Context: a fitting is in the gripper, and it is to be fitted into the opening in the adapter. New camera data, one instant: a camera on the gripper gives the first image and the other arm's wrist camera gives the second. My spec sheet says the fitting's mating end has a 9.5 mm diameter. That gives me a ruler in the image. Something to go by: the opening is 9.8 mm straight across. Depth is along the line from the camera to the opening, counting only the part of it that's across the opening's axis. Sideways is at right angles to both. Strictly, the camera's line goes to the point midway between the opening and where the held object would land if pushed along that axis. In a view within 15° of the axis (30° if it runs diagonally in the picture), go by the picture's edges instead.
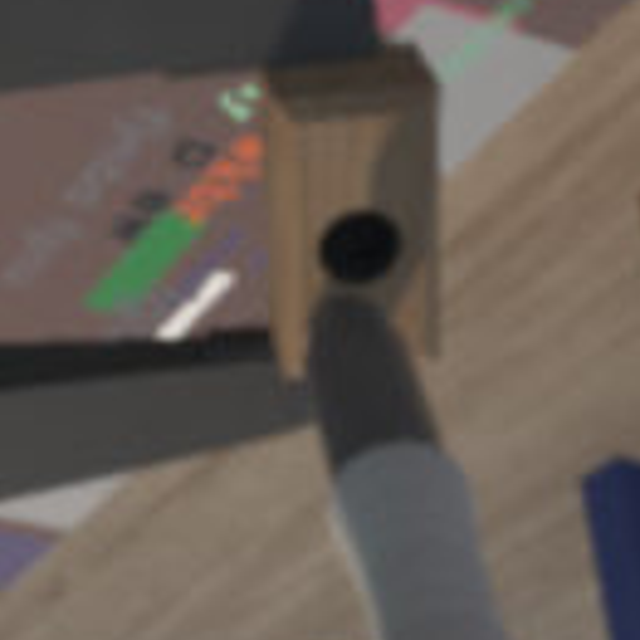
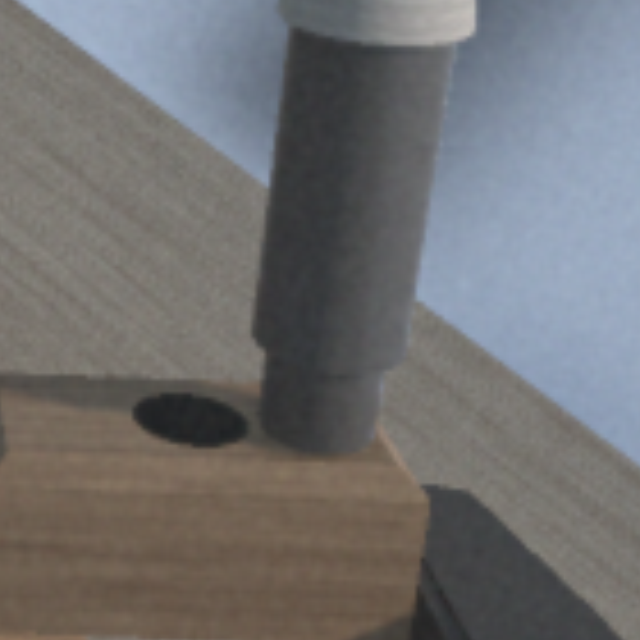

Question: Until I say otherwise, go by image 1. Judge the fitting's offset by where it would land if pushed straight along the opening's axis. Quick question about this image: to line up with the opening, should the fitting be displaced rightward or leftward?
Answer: It should be displaced rightward.
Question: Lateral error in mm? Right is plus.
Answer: -4.8 mm
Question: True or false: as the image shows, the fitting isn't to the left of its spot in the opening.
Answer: False
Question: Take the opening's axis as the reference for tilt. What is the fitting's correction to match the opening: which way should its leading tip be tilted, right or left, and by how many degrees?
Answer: Left, 2 degrees
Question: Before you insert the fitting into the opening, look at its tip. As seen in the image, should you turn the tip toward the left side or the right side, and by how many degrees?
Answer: The left side, 2 degrees
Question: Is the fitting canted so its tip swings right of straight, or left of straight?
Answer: Right
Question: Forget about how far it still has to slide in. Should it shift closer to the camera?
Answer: Yes
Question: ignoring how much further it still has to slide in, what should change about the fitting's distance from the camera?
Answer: make it closer
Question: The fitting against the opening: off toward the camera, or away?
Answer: away
